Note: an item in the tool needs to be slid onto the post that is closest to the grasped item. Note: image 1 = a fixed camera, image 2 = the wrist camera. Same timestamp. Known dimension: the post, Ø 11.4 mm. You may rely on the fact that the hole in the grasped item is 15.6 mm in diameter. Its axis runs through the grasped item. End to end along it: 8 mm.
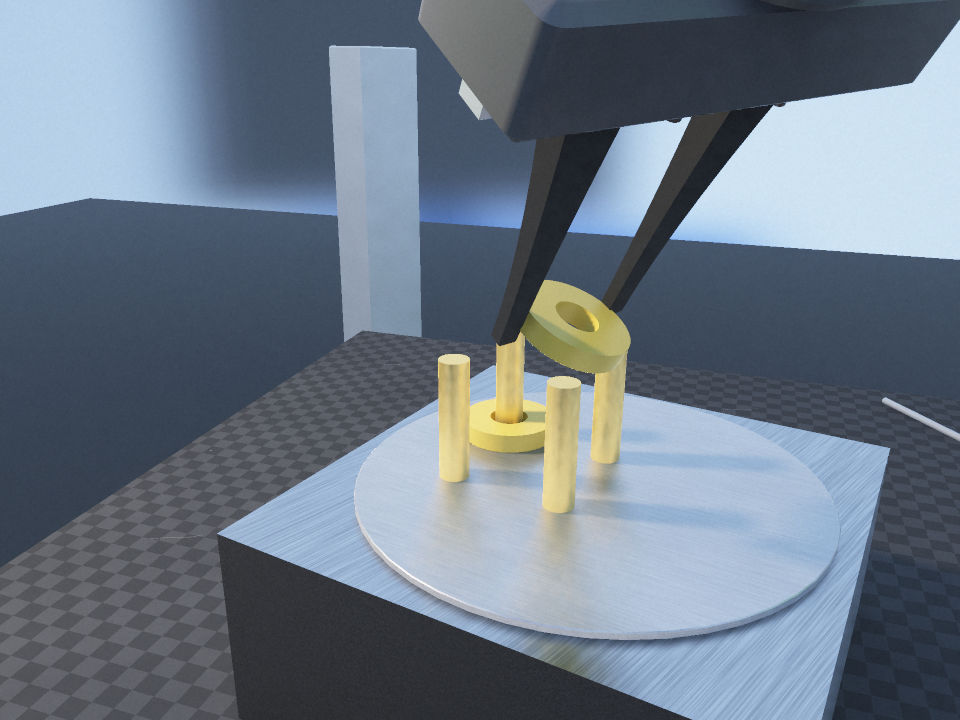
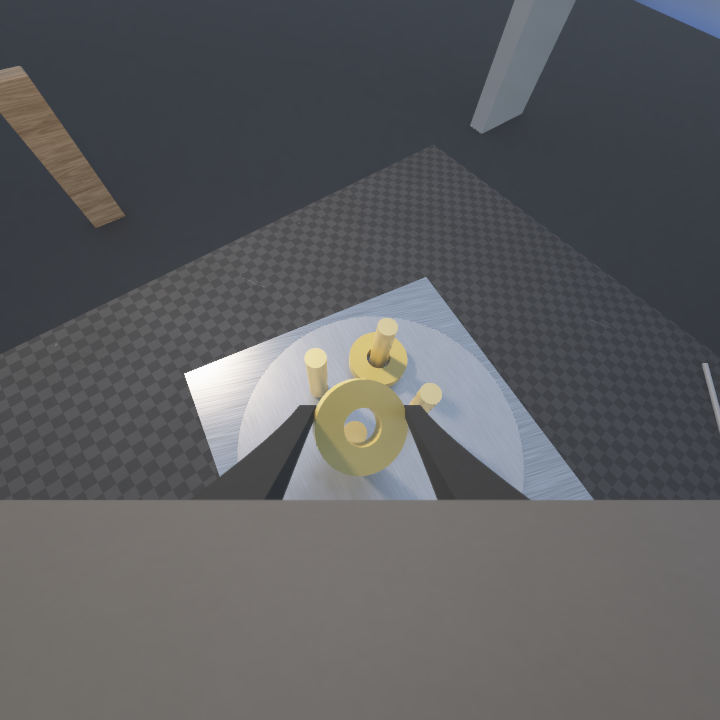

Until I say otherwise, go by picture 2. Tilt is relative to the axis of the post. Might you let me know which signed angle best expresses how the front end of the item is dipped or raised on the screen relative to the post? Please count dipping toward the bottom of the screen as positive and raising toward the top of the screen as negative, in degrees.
-24°

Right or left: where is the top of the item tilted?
right

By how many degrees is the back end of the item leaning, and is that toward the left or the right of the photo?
12°, toward the right.
